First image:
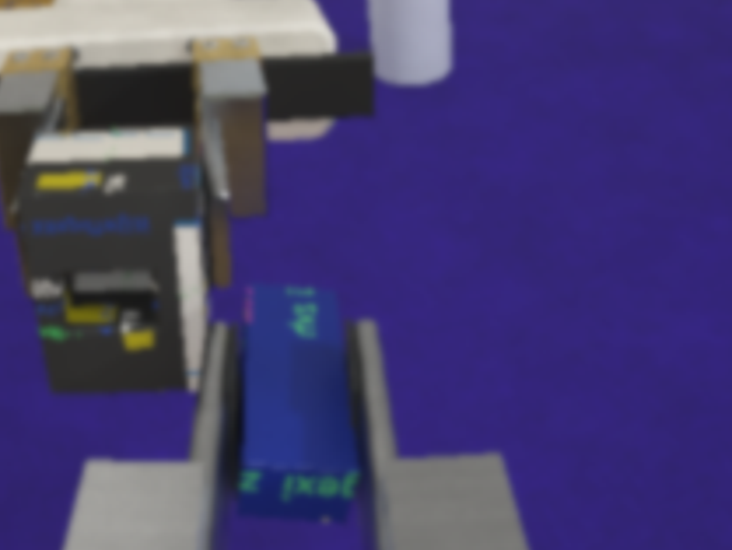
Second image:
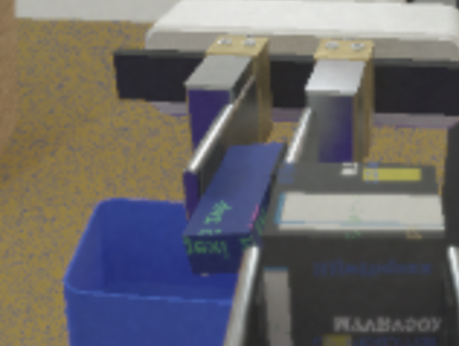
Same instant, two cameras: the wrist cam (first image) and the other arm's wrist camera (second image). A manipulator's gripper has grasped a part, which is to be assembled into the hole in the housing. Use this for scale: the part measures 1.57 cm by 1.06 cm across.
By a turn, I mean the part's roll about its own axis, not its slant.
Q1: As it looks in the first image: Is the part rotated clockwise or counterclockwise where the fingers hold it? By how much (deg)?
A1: 8 degrees clockwise

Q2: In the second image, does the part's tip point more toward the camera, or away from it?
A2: toward
